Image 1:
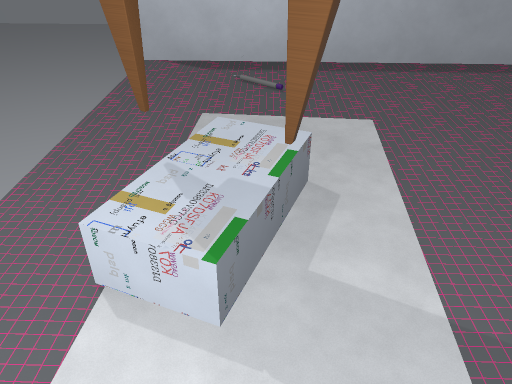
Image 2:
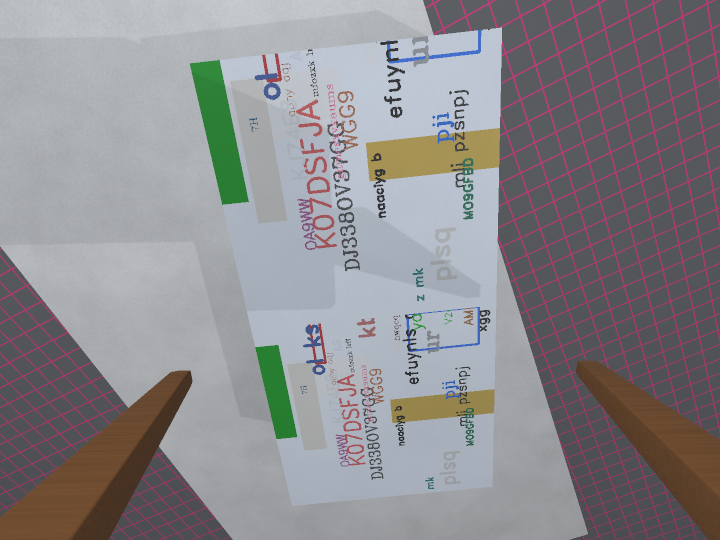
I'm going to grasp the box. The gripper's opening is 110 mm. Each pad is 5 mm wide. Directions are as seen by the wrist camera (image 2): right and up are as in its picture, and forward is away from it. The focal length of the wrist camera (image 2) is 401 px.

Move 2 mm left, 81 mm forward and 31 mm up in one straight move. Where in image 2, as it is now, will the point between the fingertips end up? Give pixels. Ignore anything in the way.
(370, 264)

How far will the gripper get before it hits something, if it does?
About 83 mm

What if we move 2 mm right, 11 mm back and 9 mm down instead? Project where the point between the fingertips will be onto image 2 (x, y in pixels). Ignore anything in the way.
(394, 415)

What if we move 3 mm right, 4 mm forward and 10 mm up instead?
(394, 335)

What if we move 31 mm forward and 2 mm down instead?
(380, 354)

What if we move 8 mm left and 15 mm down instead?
(358, 425)
